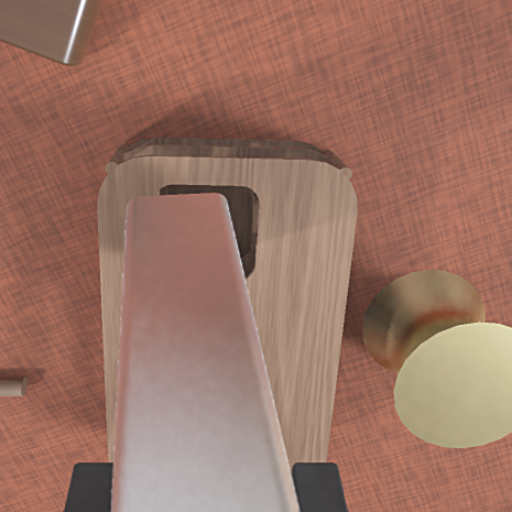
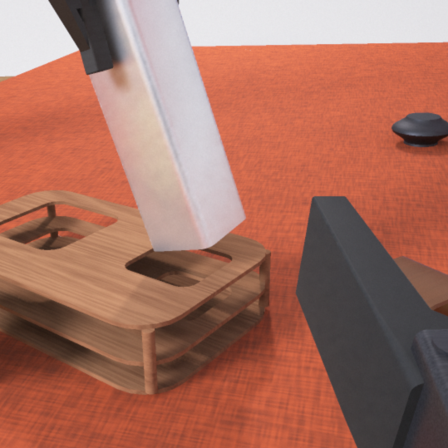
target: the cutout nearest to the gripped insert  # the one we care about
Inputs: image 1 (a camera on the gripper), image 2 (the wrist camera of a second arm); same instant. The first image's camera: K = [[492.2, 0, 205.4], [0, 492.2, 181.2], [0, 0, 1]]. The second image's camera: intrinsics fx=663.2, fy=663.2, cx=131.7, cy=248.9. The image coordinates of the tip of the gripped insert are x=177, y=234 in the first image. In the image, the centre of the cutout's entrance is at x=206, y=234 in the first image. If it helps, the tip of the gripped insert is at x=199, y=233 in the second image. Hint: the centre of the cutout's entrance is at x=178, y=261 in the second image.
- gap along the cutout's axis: 11.4 mm
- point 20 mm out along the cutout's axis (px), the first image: x=206, y=258
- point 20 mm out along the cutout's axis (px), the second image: x=177, y=220
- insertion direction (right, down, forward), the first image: [0.00, -0.30, 0.95]
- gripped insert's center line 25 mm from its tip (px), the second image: x=181, y=182
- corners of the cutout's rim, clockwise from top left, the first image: x=154, y=183, x=260, y=186, x=254, y=281, x=154, y=279
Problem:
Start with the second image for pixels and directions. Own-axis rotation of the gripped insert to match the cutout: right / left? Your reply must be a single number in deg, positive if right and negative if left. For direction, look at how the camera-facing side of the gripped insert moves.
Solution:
-1
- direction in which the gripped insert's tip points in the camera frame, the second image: [0.34, 0.89, 0.29]
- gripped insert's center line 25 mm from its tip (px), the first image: x=182, y=286
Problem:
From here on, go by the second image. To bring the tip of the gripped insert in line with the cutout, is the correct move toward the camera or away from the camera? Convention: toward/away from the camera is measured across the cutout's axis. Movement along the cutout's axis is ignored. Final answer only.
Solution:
toward
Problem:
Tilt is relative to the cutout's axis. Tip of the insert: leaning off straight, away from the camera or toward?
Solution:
Toward
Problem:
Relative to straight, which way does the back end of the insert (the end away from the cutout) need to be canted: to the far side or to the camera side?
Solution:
Camera side
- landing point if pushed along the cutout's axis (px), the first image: x=179, y=221
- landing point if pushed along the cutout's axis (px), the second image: x=200, y=256
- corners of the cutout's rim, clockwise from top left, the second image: x=118, y=266, x=171, y=238, x=238, y=257, x=186, y=290
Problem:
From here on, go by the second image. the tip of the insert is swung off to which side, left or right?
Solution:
right
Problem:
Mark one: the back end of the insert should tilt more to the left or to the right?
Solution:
right
